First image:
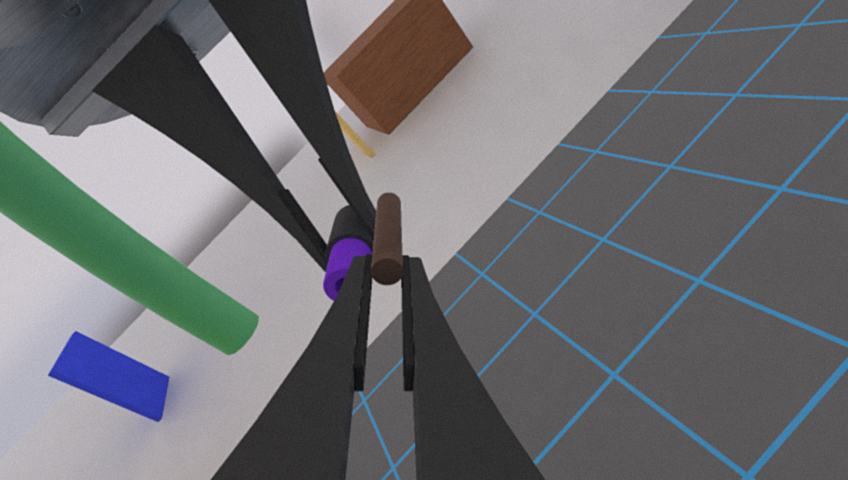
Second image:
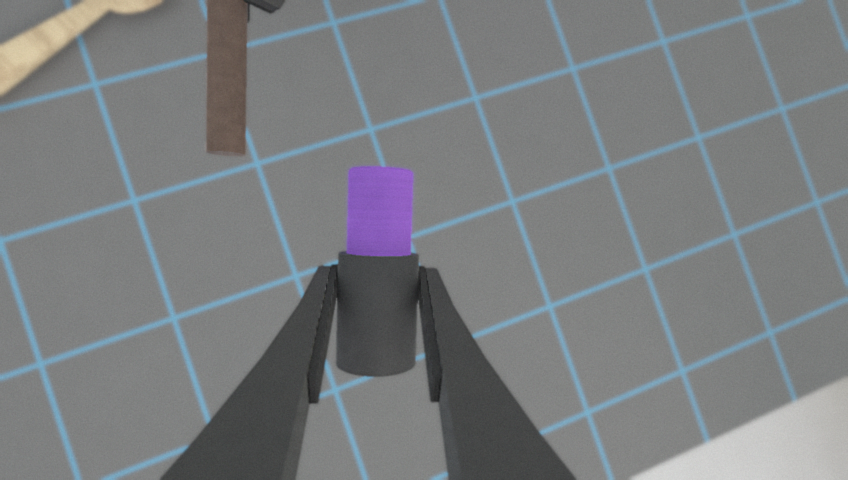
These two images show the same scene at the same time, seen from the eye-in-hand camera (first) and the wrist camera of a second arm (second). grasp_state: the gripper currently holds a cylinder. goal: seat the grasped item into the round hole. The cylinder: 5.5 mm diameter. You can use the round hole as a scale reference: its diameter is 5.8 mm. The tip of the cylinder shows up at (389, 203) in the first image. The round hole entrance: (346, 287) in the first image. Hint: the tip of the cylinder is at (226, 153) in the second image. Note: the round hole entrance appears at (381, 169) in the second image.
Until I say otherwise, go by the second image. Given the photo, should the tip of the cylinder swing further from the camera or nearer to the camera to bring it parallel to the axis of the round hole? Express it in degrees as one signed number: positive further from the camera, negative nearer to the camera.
0.0

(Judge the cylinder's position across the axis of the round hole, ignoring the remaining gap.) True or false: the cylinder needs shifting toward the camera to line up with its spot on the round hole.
False

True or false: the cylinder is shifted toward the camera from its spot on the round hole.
True

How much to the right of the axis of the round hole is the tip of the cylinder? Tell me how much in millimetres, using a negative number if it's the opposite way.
-25

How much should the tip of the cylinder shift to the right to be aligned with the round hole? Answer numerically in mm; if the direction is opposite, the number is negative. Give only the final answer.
25
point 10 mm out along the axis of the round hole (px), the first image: (341, 311)
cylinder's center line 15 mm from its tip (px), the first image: (388, 233)
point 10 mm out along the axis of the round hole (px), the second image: (382, 113)
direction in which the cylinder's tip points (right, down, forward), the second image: [-0.03, 1.00, 0.05]
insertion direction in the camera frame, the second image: [-0.03, 1.00, 0.05]
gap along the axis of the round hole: 0 mm
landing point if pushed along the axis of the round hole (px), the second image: (226, 154)
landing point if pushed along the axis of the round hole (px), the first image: (389, 203)

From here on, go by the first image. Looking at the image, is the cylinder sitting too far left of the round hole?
No
